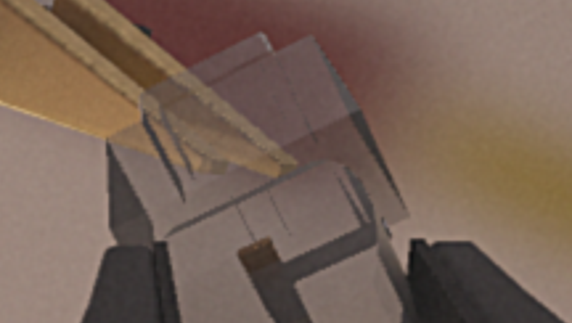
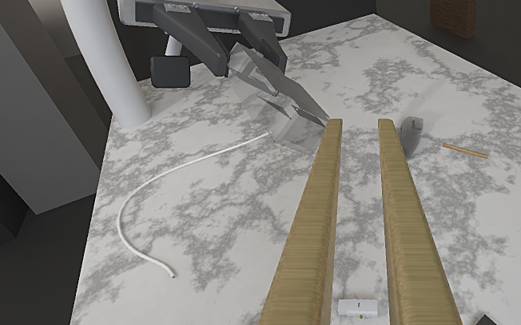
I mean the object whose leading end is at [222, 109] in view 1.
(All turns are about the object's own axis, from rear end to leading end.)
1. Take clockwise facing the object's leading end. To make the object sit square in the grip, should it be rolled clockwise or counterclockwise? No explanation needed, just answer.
Counterclockwise
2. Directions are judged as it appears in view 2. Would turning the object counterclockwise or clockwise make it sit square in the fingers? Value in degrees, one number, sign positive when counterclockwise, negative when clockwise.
27
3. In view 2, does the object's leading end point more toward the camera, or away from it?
Toward
